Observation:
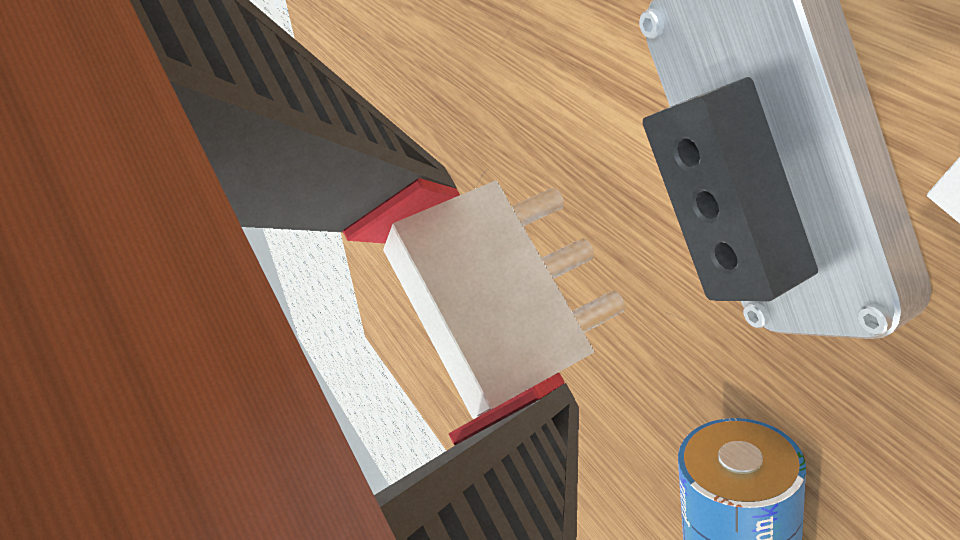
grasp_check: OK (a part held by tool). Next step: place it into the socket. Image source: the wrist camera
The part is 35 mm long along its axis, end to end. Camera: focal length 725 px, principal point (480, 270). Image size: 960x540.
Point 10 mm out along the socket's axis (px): (670, 223)
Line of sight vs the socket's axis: 50.9°
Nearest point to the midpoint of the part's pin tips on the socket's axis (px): (592, 262)
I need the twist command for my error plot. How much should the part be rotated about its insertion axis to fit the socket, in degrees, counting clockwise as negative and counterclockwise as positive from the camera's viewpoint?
-18.3°
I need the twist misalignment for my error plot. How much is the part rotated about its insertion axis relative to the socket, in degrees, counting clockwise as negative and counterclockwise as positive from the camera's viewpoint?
18.3°
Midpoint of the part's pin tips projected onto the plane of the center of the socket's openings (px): (700, 194)
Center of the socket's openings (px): (705, 206)
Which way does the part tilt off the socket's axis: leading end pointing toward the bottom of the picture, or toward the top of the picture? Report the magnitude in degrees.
0.0°
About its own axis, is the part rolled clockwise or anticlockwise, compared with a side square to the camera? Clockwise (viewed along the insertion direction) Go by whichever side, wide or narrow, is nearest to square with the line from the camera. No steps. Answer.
Anticlockwise
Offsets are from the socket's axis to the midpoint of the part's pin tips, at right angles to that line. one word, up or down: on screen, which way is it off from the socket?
up
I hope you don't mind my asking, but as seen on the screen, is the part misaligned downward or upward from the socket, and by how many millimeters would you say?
Upward, 2.8 mm
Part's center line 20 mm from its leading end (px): (503, 289)
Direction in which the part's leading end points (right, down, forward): [0.84, -0.39, 0.37]
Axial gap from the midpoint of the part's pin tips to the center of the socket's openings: 31.0 mm
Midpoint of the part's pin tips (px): (586, 249)
